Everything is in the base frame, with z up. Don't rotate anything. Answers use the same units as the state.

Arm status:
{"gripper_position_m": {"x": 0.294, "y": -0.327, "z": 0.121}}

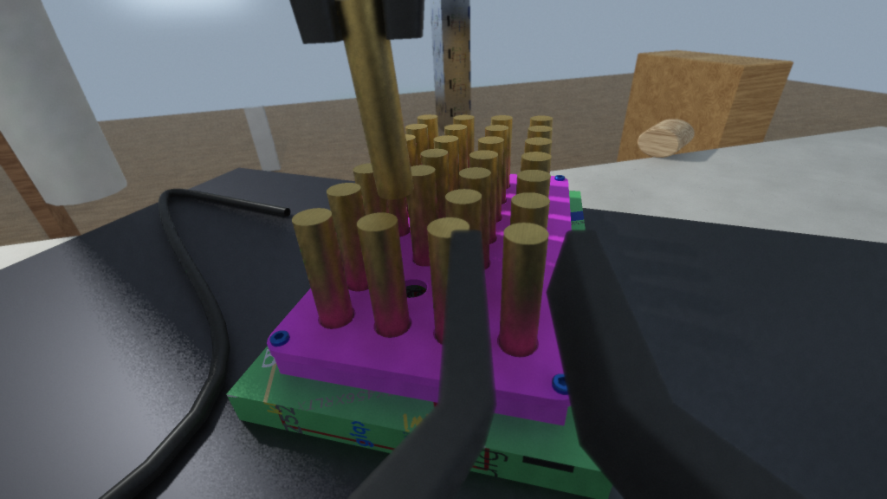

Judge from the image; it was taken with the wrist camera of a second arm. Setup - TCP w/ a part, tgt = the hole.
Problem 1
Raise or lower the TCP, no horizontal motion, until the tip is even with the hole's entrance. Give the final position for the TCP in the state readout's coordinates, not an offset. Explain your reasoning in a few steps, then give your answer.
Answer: Now at {"x": 0.294, "y": -0.327, "z": 0.121}
Move by {"x": 0.000, "y": 0.000, "z": -0.046}
x: 0.294 + 0.000 = 0.294
y: -0.327 + 0.000 = -0.327
z: 0.121 - 0.046 = 0.075
Final answer: {"x": 0.294, "y": -0.327, "z": 0.075}
